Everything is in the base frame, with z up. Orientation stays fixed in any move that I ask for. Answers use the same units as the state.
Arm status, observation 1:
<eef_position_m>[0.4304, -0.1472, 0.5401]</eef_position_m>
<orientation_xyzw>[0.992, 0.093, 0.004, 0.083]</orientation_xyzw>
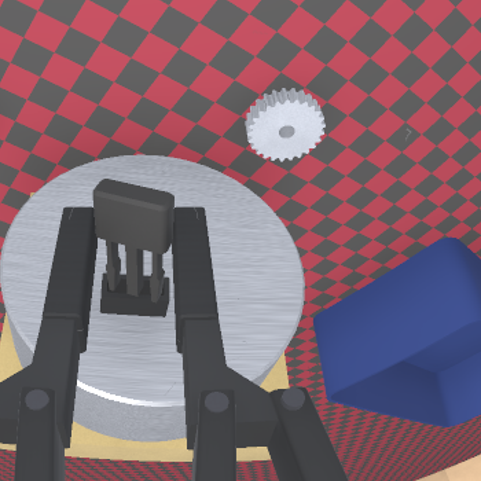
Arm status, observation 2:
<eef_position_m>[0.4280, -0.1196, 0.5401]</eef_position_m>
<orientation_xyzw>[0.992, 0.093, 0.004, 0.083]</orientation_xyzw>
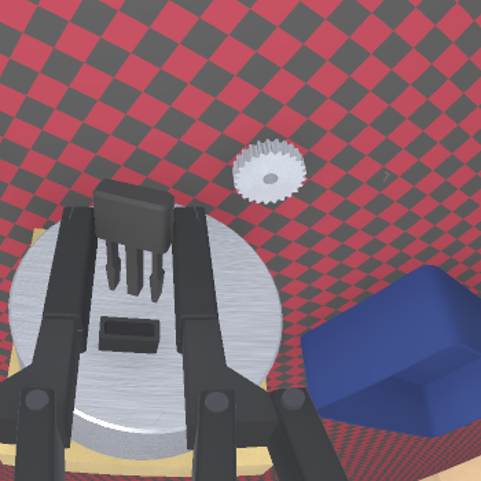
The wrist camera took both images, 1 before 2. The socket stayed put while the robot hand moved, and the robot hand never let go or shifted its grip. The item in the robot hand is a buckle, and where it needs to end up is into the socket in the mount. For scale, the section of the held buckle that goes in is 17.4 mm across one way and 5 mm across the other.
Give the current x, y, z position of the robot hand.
[0.4280, -0.1196, 0.5401]
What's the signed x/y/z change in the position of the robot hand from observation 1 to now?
[-0.0024, 0.0276, 0.0000]
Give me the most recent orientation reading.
[0.992, 0.093, 0.004, 0.083]
